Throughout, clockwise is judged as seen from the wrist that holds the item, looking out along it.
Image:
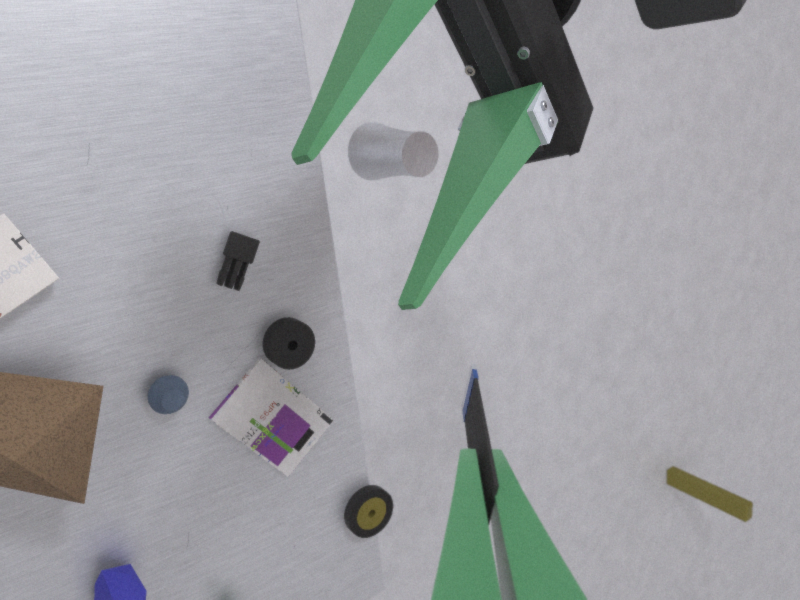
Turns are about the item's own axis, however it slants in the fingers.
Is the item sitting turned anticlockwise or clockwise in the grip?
clockwise
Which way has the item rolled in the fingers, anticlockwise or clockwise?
clockwise
